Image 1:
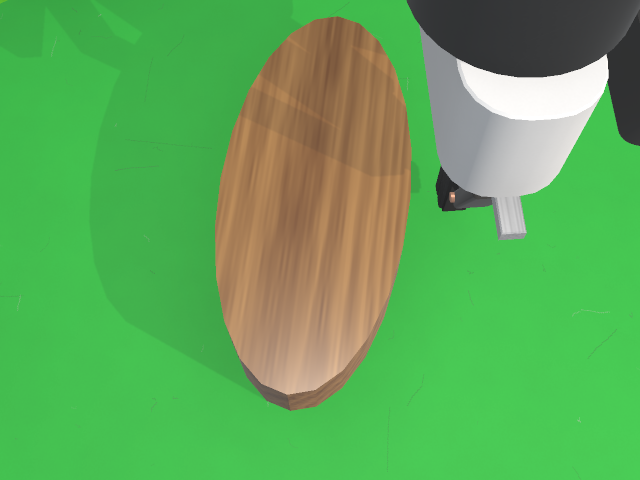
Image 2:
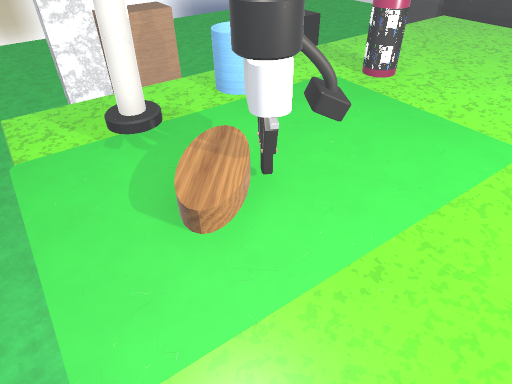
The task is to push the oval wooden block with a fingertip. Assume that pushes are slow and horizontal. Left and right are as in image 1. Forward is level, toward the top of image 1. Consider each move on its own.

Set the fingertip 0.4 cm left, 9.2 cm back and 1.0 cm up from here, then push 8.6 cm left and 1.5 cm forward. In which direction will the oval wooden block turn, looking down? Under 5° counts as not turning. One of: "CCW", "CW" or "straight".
CW

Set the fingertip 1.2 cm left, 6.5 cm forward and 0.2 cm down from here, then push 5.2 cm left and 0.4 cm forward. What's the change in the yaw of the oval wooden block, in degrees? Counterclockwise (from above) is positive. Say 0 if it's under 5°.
22

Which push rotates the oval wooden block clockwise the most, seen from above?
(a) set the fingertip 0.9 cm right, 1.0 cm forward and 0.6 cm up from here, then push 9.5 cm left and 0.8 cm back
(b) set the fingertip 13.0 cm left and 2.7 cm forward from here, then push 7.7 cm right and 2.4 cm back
(b)

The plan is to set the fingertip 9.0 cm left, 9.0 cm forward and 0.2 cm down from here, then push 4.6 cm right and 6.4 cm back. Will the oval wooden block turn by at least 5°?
Yes.

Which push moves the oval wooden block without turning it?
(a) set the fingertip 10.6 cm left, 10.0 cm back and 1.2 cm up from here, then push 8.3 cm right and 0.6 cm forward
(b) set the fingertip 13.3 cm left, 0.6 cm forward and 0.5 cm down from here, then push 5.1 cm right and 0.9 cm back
(b)

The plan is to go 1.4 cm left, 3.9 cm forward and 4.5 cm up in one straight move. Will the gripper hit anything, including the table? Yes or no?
No
